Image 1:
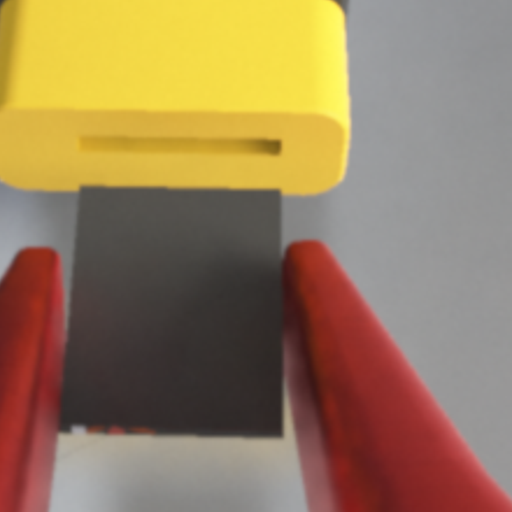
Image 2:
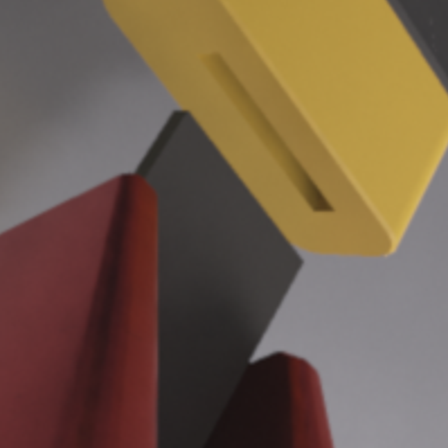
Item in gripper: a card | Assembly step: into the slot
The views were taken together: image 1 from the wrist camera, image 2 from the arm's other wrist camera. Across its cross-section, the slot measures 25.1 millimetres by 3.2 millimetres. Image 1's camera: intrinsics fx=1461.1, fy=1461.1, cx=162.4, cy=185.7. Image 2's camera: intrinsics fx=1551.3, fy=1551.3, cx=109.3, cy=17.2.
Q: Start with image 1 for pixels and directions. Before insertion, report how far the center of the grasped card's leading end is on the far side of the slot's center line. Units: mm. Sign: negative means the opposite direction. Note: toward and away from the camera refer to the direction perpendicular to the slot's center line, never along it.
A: -0.1
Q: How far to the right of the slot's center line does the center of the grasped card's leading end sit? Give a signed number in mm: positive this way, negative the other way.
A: 0.4
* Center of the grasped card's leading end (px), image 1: (180, 191)
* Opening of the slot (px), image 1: (178, 145)
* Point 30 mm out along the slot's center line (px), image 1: (170, 357)
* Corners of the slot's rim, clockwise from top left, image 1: (76, 135), (281, 139), (280, 155), (77, 152)
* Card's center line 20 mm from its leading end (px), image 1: (174, 335)
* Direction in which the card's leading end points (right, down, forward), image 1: [0.04, -0.80, 0.60]
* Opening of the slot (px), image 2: (268, 135)
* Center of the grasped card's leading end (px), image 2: (241, 186)
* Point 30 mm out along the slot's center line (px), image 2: (135, 362)
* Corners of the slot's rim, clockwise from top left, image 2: (196, 54), (218, 52), (335, 211), (313, 211)
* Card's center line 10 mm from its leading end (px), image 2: (197, 261)
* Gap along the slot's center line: 7.0 mm
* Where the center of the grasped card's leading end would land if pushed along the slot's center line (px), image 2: (270, 137)
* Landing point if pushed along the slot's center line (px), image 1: (182, 145)
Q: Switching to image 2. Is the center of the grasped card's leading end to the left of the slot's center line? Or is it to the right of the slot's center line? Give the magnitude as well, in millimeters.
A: 0.3 mm right
